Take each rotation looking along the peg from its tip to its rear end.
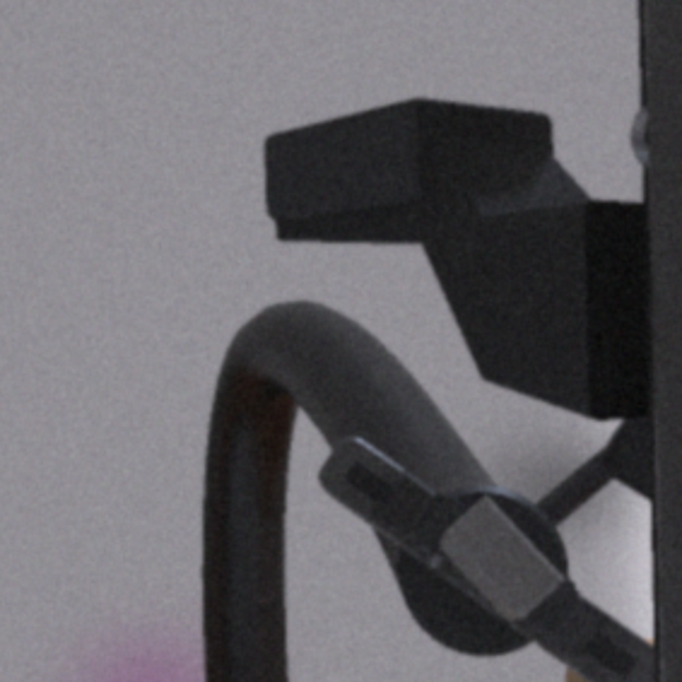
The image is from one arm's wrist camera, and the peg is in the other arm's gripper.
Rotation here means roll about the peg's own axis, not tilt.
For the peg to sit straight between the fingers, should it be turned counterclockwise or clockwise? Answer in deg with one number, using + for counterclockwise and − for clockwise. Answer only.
+12
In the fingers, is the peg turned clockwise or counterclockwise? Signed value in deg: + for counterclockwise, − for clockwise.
-12
